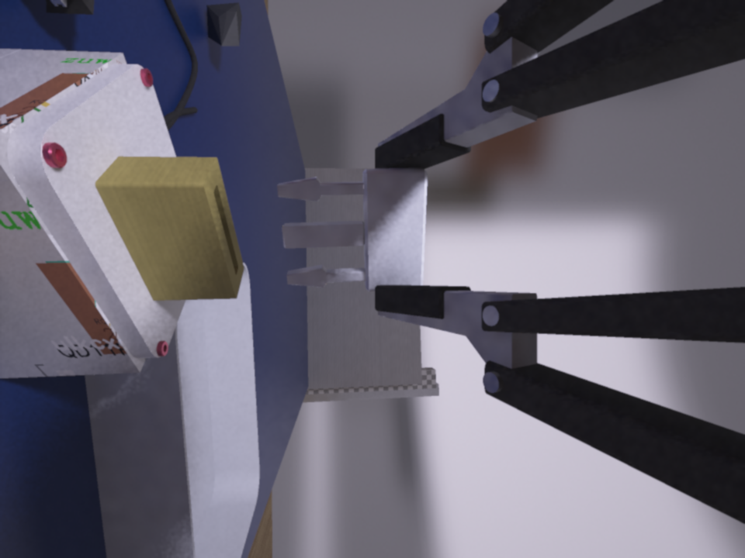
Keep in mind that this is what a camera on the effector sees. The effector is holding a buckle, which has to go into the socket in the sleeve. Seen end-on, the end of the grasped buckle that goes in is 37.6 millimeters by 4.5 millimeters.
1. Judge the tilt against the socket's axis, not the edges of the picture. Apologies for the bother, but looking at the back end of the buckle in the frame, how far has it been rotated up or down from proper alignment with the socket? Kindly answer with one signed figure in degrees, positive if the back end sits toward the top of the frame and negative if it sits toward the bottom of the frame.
+1.5°
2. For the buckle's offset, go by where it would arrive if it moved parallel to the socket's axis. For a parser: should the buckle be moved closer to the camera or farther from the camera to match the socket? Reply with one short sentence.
It should be moved farther from the camera.
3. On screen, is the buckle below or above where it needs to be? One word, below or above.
below
